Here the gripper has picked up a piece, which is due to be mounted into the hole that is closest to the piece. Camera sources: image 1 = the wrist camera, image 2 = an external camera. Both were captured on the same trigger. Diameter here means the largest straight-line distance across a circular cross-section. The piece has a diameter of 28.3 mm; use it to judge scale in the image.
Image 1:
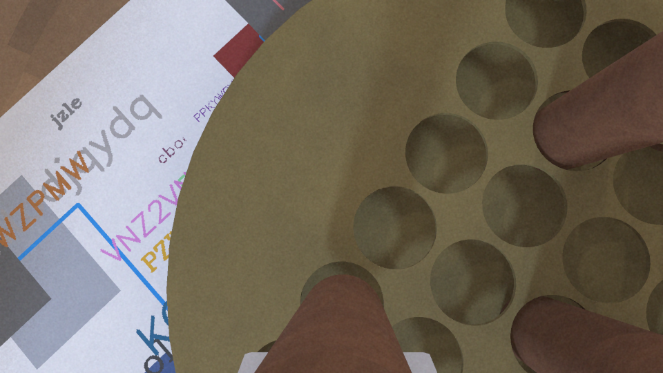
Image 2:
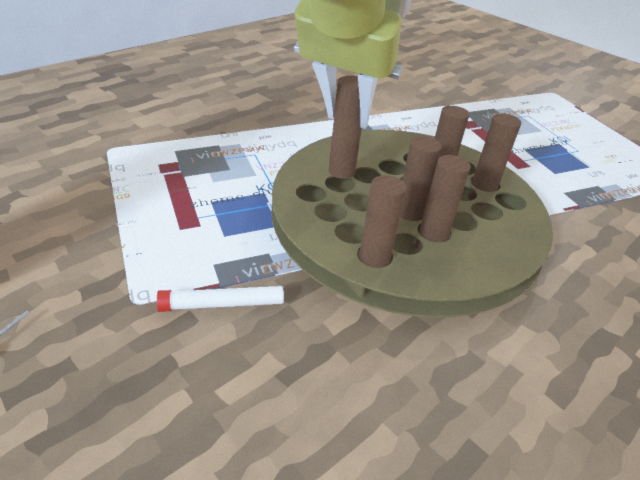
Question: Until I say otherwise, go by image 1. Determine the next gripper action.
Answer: It's lined up and straight, so slide it straight in.
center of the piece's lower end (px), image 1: (342, 315)
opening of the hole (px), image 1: (341, 304)
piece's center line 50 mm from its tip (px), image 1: (338, 357)
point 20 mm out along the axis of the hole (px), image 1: (340, 313)
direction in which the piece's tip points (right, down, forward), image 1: [0.04, 0.11, 0.99]
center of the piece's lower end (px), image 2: (341, 170)
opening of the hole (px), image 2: (340, 183)
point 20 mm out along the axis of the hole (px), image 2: (342, 167)
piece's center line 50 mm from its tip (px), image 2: (347, 128)
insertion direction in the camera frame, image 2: [-0.06, 0.76, 0.65]
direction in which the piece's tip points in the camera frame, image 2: [-0.06, 0.76, 0.65]
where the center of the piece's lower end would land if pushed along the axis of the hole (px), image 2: (340, 184)
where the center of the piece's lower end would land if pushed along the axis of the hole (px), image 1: (343, 307)
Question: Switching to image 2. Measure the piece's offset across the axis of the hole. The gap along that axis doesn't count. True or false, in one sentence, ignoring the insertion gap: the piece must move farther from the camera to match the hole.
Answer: True, it must move farther from the camera.
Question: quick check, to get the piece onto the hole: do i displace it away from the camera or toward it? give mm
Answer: away from the camera, 1.3 mm
